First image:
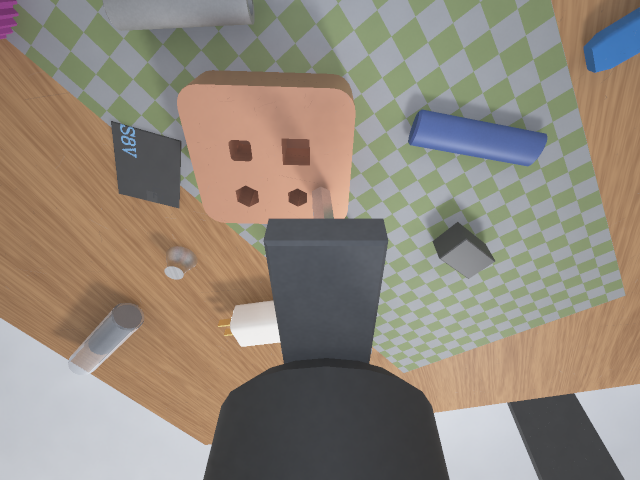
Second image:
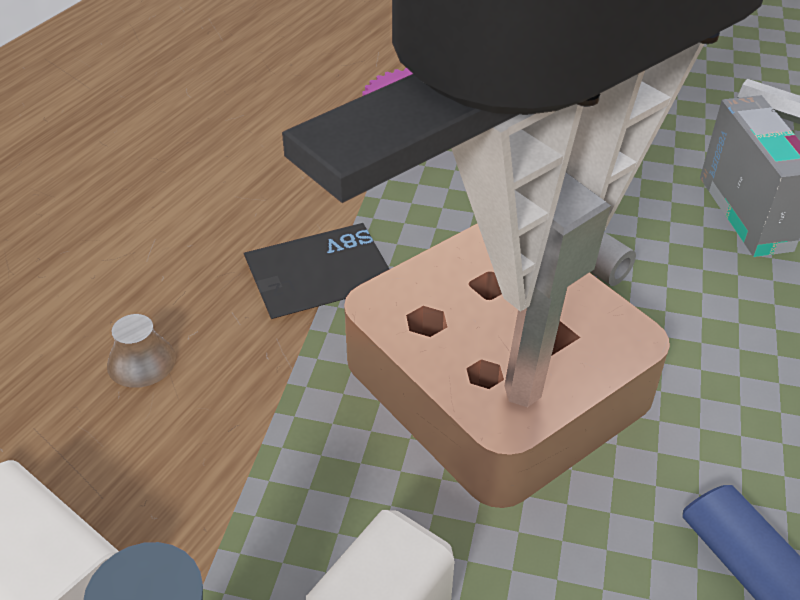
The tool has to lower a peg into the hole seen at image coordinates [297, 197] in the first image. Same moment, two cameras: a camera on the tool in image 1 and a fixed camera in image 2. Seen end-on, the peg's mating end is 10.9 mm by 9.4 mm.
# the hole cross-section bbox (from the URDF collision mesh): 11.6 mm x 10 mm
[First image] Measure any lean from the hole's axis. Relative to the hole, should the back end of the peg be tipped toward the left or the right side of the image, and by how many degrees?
Toward the left side, 4 degrees

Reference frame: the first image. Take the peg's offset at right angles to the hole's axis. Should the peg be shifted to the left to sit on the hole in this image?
Yes

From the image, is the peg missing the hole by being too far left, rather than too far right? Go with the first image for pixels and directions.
No

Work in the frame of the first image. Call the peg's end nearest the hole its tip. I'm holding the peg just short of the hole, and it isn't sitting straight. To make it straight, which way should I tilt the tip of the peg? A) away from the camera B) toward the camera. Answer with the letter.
A

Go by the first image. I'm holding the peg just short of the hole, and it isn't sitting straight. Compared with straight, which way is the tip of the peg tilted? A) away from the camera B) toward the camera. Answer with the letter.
B

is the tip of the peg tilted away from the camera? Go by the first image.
no

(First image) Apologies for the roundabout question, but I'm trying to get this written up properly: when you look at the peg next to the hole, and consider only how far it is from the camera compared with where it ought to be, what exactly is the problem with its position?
It's too close to the camera

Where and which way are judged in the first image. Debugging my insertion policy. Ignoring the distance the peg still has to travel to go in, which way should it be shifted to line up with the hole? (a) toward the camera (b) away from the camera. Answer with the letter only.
b

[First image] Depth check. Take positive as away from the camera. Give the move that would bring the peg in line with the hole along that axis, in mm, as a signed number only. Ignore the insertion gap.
+4
